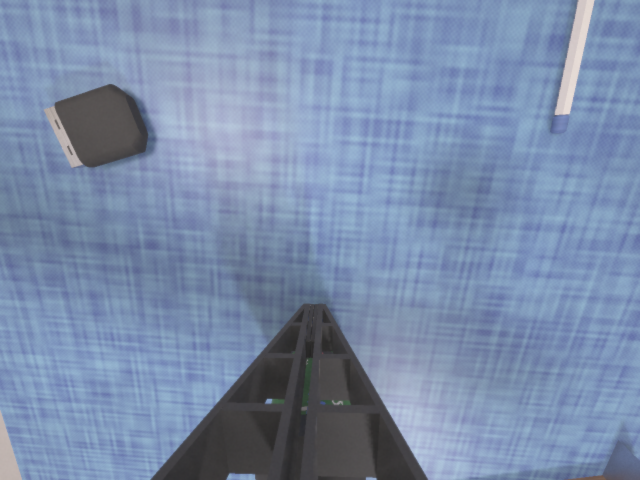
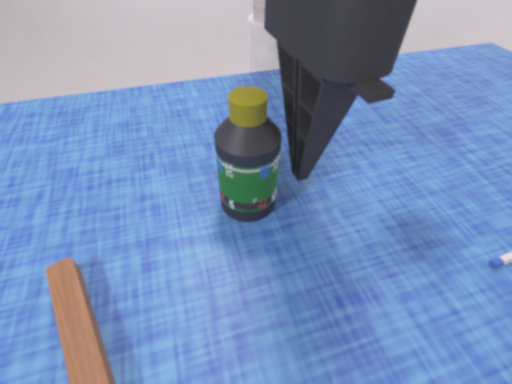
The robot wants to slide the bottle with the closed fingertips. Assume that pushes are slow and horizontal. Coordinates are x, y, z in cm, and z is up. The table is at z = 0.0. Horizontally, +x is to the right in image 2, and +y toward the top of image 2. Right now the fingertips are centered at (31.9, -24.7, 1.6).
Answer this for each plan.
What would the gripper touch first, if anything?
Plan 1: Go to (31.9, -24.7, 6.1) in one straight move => Nothing
